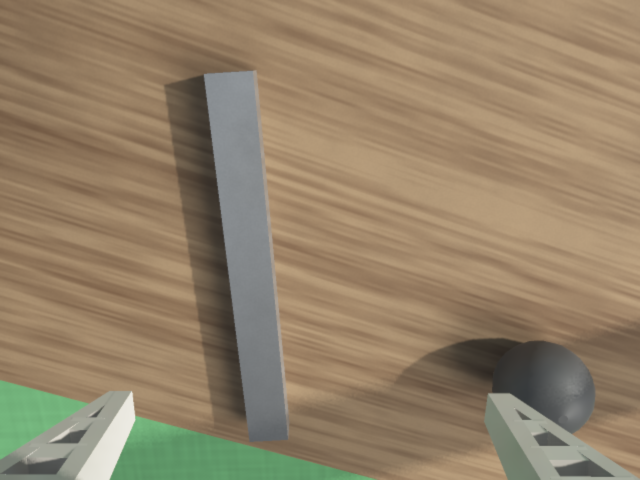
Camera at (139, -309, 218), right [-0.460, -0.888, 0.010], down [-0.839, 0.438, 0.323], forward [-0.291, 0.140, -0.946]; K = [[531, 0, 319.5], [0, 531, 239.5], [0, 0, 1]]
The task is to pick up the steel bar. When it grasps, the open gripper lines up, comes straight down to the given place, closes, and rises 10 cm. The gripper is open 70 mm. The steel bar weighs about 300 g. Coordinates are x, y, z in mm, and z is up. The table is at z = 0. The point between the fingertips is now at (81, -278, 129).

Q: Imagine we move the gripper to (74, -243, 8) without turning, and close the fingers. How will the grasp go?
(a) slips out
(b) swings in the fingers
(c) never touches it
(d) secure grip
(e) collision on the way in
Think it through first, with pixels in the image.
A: Open fingertips: (165, 275) and (329, 276)
Their height above the table: 8 mm
Way in: clear.
The fingers overlap it by 5 mm from their tips.
Width at the pads: 18 mm
Once gripped, the pads press on it head-on.
Weight: about 300 g
Center of mass: (252, 272), 1 mm horizontally from the middle of where it's gripped
The pads can hold that.
Answer: d
